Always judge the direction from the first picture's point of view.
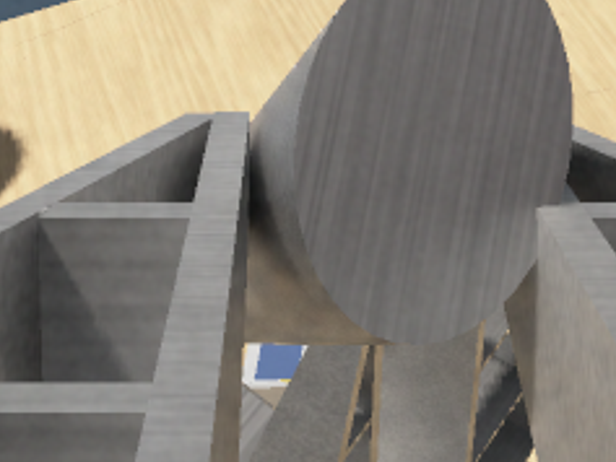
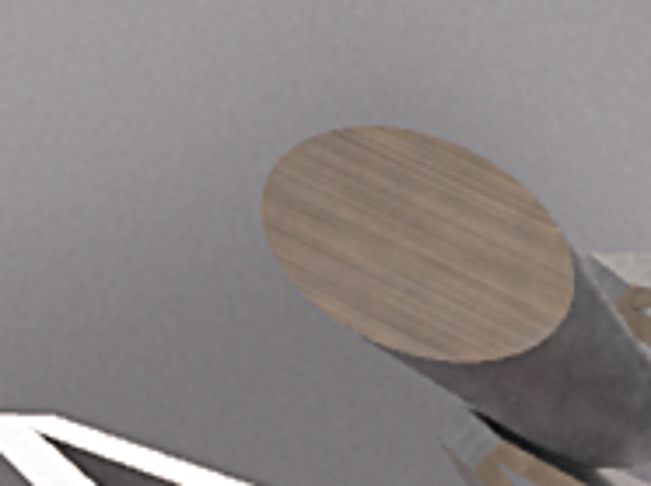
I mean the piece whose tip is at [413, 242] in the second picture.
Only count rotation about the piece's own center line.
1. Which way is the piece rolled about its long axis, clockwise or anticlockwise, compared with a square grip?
clockwise
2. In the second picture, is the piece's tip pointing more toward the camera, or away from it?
toward
